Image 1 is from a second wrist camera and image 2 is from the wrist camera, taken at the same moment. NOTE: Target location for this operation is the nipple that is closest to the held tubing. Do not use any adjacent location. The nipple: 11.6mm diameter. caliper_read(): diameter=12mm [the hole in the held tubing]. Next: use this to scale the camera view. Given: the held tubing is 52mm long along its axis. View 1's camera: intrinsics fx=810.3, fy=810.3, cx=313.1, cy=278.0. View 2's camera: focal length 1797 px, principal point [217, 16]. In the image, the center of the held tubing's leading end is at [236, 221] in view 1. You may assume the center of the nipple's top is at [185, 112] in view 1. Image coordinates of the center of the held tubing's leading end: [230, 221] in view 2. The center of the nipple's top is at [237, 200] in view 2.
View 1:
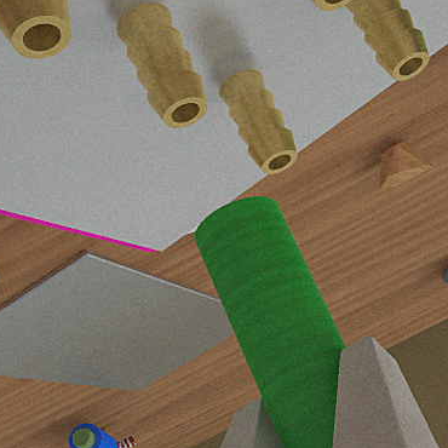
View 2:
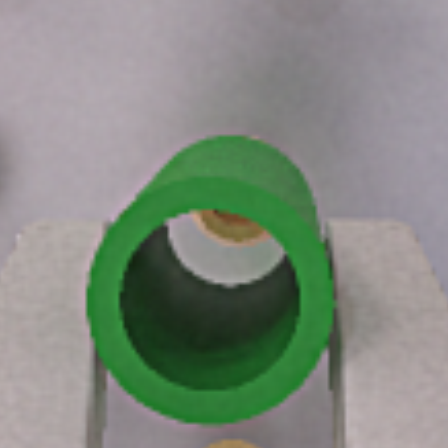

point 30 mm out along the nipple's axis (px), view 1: [245, 241]
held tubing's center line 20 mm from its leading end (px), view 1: [279, 316]
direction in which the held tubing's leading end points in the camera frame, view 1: [-0.41, -0.85, 0.34]
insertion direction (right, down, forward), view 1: [-0.41, -0.85, 0.34]
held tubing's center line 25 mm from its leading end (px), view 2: [222, 253]
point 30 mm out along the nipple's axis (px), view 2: [228, 227]
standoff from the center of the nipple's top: 25.6 mm
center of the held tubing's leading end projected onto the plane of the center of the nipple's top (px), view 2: [237, 198]
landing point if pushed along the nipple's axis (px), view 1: [185, 113]
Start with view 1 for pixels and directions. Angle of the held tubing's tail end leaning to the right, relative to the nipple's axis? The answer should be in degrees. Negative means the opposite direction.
0
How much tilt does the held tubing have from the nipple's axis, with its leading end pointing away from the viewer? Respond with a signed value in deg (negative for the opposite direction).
0
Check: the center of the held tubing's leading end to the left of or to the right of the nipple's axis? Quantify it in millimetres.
right, 0.1 mm
